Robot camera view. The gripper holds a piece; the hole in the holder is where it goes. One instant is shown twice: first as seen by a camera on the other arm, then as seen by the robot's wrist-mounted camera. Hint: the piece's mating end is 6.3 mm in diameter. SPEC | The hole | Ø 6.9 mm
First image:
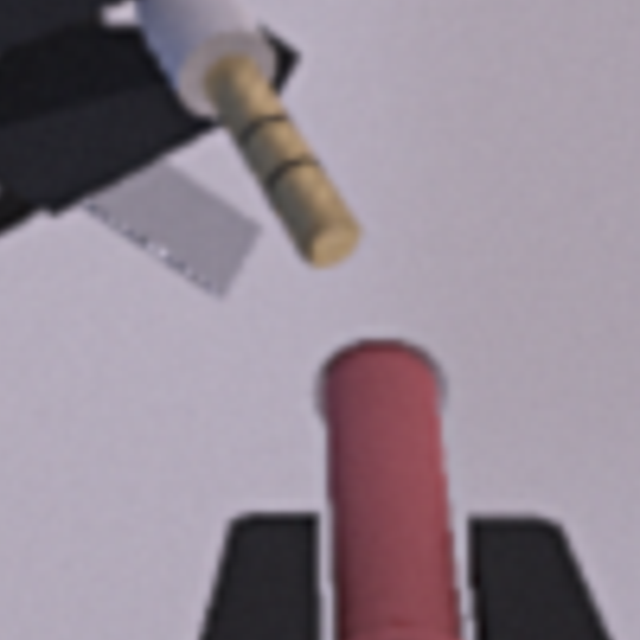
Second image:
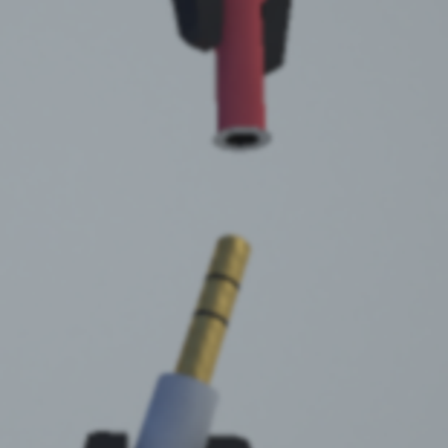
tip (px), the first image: (333, 247)
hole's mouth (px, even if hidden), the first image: (380, 393)
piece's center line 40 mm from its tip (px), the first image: (196, 24)
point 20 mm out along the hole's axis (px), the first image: (369, 254)
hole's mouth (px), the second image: (241, 139)
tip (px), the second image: (235, 241)
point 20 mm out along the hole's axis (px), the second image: (245, 236)
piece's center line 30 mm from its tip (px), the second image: (188, 388)
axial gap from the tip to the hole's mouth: 21.7 mm
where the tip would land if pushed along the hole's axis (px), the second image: (231, 134)
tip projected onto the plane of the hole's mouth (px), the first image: (341, 396)
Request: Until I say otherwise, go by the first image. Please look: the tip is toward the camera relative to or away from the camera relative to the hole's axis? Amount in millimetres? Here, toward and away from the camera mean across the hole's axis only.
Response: away, 0.2 mm
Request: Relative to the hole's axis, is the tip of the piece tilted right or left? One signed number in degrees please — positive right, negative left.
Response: 19.9
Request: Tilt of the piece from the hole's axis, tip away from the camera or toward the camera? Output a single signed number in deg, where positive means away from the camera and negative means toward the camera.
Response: 5.9
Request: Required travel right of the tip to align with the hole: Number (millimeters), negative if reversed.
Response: 3.3
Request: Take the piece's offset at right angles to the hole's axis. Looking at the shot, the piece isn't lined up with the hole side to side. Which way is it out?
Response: Left
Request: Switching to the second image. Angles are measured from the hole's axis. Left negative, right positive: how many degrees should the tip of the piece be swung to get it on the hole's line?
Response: -16.7°
